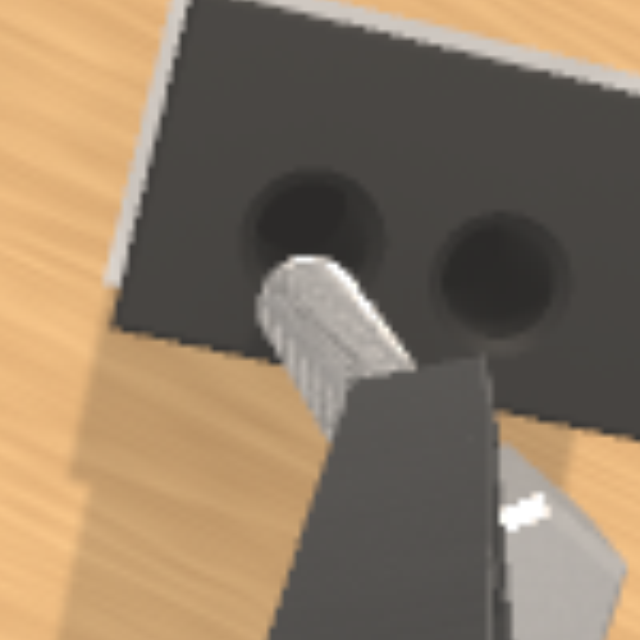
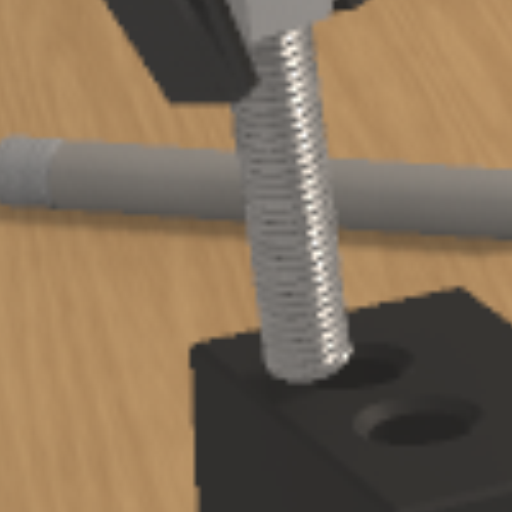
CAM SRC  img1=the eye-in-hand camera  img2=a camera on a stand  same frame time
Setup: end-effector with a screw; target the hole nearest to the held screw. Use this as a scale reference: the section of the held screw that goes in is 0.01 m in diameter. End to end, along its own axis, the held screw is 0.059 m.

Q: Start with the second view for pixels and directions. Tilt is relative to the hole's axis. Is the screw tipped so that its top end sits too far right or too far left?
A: left

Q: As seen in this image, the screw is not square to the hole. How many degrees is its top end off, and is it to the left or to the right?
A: 4 degrees, to the left

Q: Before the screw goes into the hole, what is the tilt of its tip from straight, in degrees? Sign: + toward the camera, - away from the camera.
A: -16°

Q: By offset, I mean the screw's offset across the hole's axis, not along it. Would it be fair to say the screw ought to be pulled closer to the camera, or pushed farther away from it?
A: pushed

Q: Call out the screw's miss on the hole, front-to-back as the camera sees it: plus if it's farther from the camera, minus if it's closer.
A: -2.5 mm

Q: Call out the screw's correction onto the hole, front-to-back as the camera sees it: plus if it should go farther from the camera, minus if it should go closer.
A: +2.5 mm

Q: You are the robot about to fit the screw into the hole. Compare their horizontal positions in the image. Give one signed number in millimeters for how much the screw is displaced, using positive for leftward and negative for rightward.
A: +4.9 mm

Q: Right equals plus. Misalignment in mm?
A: -4.9 mm

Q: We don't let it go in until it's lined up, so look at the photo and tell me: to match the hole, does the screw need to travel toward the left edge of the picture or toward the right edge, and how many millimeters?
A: Toward the right edge, 4.9 mm
